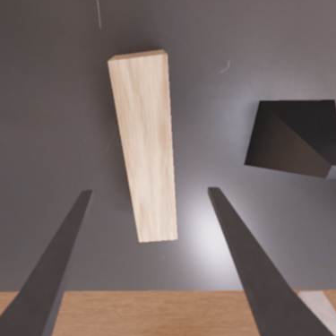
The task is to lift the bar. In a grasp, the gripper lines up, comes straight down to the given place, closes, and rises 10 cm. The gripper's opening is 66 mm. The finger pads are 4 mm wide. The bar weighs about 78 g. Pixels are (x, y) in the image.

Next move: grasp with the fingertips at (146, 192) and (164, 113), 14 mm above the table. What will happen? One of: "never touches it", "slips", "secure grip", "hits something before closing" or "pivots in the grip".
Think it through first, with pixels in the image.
Way in: a finger hits the bar at (170, 114).
Answer: hits something before closing
